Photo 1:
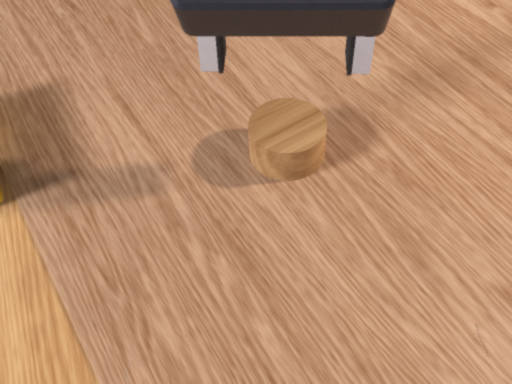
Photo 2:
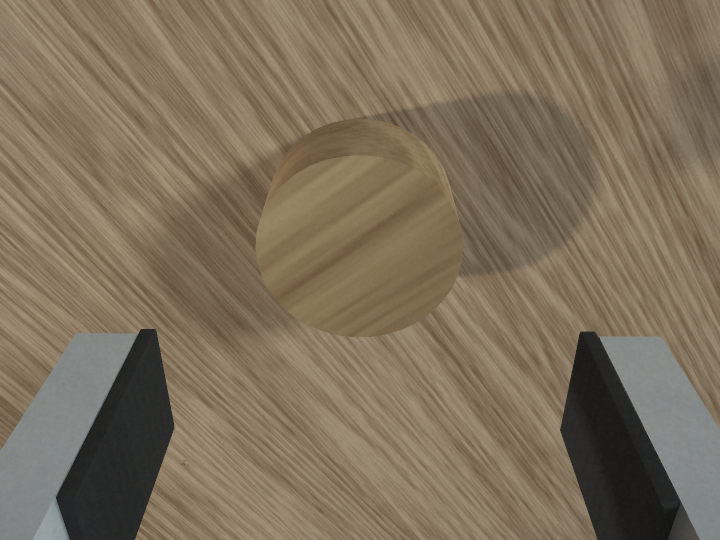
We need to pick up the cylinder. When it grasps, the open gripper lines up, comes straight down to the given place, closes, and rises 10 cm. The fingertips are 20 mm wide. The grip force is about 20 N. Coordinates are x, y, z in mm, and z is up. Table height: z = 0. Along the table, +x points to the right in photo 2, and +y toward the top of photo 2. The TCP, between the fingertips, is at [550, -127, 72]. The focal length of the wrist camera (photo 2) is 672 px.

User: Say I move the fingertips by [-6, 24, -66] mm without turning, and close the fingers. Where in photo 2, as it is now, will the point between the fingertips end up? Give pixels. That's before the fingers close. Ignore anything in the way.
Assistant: [342, 101]

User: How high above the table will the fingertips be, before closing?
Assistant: 6 mm

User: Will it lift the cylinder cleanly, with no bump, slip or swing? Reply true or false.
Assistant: false
